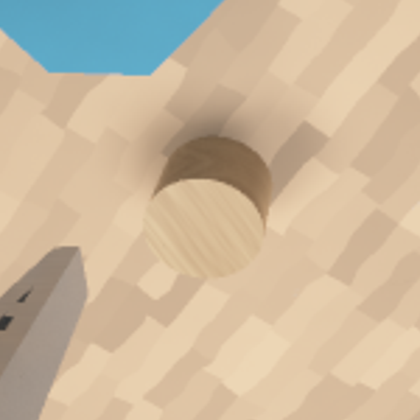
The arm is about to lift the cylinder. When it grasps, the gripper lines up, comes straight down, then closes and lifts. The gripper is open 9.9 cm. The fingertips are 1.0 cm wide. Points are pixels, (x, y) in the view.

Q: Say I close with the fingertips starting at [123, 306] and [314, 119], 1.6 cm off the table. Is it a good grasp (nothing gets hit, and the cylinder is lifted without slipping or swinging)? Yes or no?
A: Yes
